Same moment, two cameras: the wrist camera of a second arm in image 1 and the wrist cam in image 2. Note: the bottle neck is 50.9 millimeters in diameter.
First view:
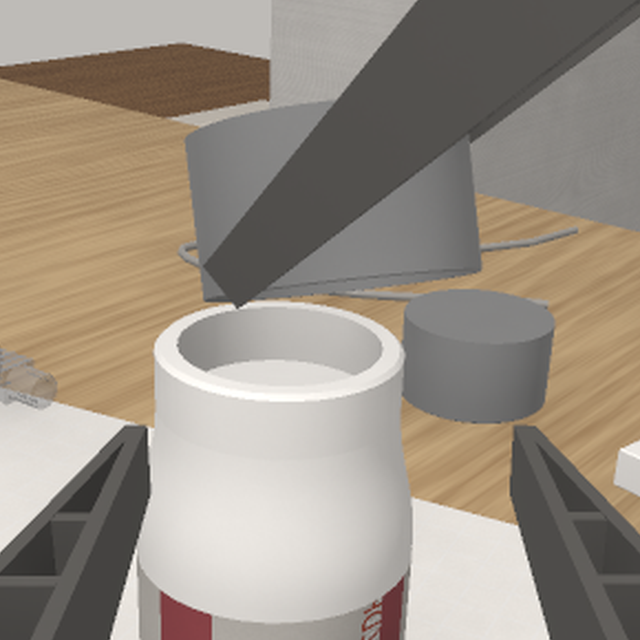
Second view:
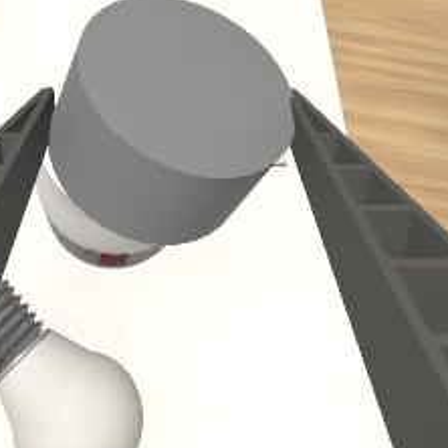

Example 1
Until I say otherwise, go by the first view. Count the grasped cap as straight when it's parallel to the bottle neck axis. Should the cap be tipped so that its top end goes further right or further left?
right
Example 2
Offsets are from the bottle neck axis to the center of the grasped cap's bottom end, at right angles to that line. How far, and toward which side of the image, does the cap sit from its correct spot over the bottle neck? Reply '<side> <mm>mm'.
right 12mm
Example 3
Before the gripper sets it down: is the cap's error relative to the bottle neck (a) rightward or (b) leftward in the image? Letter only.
a
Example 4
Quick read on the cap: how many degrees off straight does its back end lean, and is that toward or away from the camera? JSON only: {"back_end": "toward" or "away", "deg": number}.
{"back_end": "away", "deg": 22.3}
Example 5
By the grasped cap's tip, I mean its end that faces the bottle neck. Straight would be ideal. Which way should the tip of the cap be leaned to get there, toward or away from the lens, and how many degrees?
Away from the lens, 22.3°
